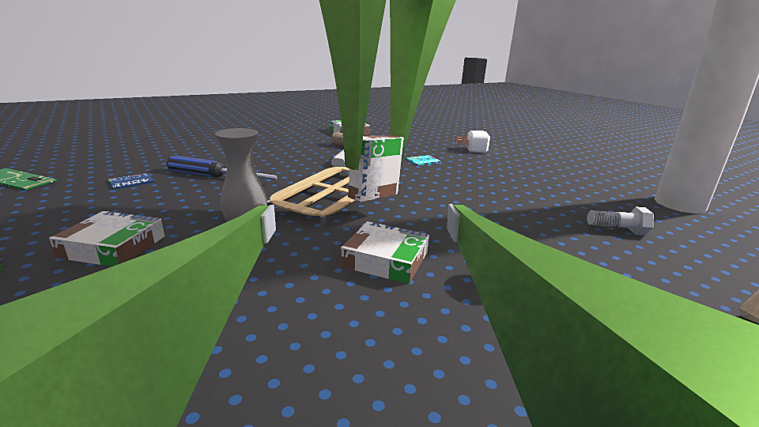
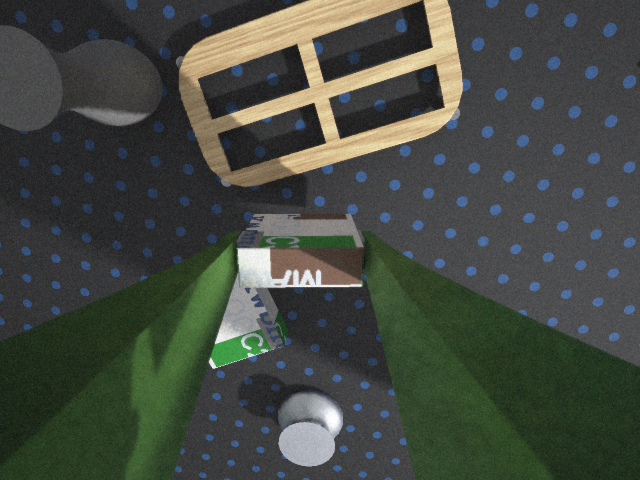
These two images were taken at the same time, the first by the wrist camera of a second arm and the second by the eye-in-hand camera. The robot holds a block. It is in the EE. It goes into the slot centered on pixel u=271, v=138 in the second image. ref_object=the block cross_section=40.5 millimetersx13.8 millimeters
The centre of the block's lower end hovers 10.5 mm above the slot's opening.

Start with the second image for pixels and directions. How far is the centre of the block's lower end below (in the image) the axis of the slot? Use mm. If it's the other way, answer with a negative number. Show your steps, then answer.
Leading end at (302, 229), slot at (271, 138)
Gap along the axis ≈ 10.5 mm
Pushed straight in, it lands at (305, 222)
Its miss has a component of 82.9 px down in the image
Scale that way ≈ 2.26 px/mm
Offset = 82.9 / 2.26 = 36.7 mm
=> 36.7

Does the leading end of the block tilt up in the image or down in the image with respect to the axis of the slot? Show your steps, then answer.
Leading end at (302, 229)
30 mm back along its center line: (301, 252)
If it were straight, that would be at (293, 255)
The difference has a component of 2.5 px up in the image
At about 2.6 px/mm, that's 2.5 / 2.6 = 1.0 mm
Its tail end leans asin(1.0 / 30) = 2° that way, so its leading end points down in the image
=> Down

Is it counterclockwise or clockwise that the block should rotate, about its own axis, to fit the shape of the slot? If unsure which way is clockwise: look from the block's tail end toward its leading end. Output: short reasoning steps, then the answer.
Across its leading end, its midline runs from (256, 229) to (349, 229)
Matched to the slot, that would run from (258, 242) to (347, 215)
So it's rolled about 17° clockwise
=> Counterclockwise

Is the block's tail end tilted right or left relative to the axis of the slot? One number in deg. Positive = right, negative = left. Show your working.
Leading end at (302, 229)
30 mm back along its center line: (301, 252)
If it were straight, that would be at (293, 255)
The difference has a component of 8.3 px right
At about 2.77 px/mm, that's 8.3 / 2.77 = 3.0 mm
Its tail end leans asin(3.0 / 30) = 6° that way, so its leading end points left
=> 6
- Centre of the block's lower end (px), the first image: (373, 195)
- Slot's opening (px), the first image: (328, 199)
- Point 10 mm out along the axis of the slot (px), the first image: (328, 187)
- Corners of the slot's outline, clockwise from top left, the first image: (303, 205), (334, 188), (351, 192), (321, 210)
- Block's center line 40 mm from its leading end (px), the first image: (378, 143)
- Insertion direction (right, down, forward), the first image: [-0.04, 0.91, 0.42]
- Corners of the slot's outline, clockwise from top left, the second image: (216, 133), (314, 102), (326, 143), (230, 172)
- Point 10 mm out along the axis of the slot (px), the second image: (266, 141)
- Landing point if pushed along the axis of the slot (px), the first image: (373, 208)

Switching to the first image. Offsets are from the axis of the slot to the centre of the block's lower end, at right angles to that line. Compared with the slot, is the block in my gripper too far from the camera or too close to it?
It's too close to the camera.

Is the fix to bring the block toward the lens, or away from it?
Away from the lens, 17.4 mm.

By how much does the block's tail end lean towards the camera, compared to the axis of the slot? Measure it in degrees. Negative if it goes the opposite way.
-5

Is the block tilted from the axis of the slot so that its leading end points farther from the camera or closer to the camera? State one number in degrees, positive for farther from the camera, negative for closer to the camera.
-5
